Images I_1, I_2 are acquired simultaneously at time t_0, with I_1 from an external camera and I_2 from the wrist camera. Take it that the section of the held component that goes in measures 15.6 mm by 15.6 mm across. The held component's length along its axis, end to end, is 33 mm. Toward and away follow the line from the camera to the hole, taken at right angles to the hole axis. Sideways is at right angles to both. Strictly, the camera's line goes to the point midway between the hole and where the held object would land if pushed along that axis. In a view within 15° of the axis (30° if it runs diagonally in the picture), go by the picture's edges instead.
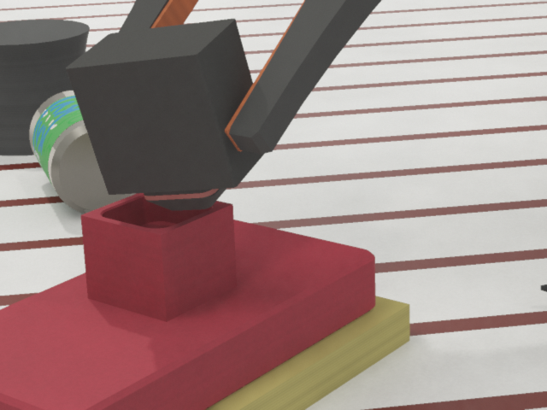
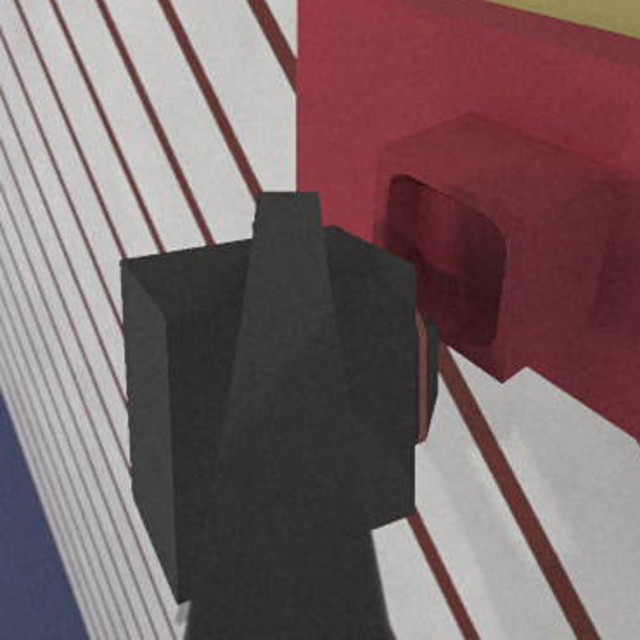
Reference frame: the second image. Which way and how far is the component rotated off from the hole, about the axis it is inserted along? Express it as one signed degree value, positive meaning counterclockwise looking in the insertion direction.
+14°

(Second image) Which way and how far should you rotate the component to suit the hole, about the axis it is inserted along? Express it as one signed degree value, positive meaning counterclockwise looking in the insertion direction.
-14°

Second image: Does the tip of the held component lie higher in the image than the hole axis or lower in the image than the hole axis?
Lower

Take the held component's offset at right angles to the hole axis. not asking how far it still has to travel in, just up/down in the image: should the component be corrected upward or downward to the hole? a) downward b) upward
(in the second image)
b

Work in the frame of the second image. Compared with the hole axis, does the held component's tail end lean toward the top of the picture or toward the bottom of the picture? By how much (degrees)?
Up, 13 deg

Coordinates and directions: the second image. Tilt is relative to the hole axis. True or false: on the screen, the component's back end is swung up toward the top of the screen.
True

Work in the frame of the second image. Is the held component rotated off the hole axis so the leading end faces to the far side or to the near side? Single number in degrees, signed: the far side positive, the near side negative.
-3

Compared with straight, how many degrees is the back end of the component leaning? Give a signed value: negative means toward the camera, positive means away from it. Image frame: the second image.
+3°

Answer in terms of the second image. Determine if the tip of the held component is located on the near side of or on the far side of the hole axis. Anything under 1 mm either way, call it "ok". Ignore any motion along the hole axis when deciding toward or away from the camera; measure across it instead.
Far side

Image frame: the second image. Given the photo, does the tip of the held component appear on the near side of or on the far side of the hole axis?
Far side

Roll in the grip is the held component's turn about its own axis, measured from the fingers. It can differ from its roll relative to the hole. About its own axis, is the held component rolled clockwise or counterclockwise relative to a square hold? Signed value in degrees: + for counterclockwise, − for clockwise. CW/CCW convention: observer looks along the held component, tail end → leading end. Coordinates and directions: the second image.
15

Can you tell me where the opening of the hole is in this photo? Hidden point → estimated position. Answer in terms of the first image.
[157, 209]

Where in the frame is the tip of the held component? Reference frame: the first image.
[198, 198]

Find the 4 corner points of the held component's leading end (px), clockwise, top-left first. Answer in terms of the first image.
[188, 188], [228, 186], [209, 209], [167, 211]

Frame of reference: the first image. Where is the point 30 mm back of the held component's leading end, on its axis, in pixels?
[155, 57]

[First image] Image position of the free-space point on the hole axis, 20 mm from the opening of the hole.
[150, 113]

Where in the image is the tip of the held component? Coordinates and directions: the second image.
[414, 348]

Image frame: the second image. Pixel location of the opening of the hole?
[437, 260]

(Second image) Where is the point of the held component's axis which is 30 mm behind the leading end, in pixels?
[174, 411]

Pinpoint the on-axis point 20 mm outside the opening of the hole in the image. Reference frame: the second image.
[307, 330]

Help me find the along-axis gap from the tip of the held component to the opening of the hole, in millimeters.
3.9 mm

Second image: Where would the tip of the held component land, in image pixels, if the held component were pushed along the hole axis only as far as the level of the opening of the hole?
[436, 334]

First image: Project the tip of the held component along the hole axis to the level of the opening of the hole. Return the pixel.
[199, 217]

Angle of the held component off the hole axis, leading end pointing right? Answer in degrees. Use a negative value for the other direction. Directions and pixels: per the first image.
13

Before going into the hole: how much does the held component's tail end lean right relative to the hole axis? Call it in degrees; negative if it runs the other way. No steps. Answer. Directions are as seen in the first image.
-13
